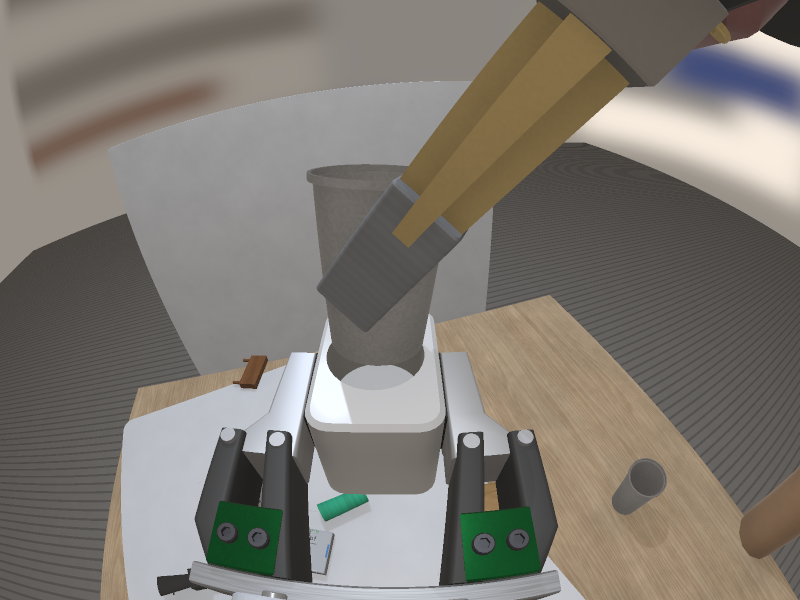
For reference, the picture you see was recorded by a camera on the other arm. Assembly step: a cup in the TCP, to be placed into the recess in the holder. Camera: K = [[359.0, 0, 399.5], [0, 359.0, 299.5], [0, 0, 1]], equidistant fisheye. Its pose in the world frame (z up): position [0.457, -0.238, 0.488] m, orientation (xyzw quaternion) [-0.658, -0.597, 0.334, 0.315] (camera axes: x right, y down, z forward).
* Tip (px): (377, 338)
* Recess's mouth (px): (375, 353)
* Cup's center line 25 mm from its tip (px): (379, 265)
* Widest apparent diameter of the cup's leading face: 91 px
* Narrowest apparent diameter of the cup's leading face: 50 px
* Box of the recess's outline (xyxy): [326, 322, 424, 389]
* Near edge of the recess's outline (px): (377, 390)
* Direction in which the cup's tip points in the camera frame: [-0.05, 0.89, 0.45]
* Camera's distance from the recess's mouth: 11.7 cm
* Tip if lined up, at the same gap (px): (374, 342)
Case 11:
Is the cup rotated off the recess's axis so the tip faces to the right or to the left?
Left
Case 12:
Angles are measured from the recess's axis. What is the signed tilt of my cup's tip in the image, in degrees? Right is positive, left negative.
-4.1°
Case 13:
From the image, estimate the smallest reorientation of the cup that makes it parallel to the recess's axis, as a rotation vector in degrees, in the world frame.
[4, 8, 0]
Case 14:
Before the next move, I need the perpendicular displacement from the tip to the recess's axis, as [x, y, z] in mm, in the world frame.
[1.9, -0.9, 0.1]
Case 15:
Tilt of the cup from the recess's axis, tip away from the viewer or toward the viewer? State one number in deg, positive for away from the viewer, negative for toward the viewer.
-7.6
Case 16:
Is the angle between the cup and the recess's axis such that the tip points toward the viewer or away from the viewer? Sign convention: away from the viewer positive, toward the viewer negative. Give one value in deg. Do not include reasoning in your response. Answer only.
-7.6
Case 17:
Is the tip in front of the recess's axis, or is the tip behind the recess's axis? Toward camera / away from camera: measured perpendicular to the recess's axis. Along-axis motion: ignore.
Behind
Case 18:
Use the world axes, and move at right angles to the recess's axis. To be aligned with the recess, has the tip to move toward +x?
Yes
